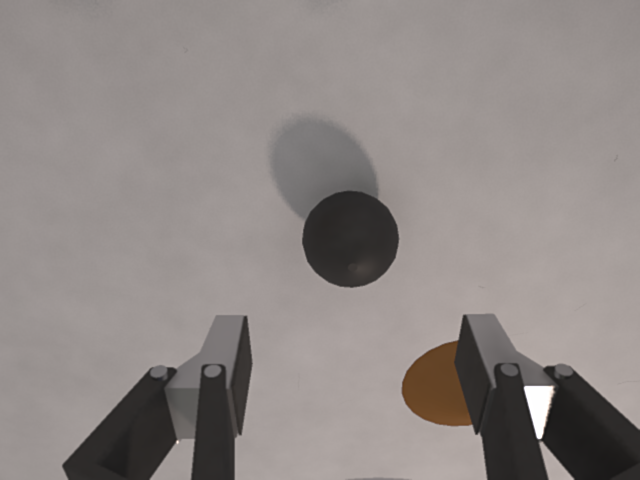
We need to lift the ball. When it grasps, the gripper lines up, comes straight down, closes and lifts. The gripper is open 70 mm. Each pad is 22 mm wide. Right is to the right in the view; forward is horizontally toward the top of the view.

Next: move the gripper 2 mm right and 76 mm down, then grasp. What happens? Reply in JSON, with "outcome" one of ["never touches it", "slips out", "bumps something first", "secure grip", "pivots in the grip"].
{"outcome": "secure grip"}

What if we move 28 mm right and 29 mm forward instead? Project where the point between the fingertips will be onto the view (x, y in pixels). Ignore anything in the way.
(449, 268)

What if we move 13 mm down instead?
(352, 313)
